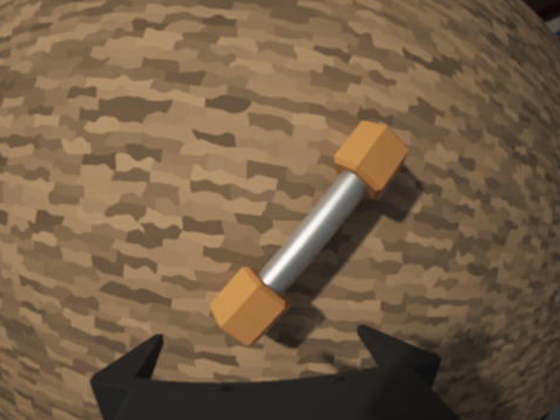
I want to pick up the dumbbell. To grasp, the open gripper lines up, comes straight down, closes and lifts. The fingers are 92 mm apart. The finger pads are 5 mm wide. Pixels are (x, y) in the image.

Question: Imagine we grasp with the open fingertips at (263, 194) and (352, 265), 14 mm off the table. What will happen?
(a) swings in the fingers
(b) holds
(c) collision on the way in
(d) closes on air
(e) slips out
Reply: b
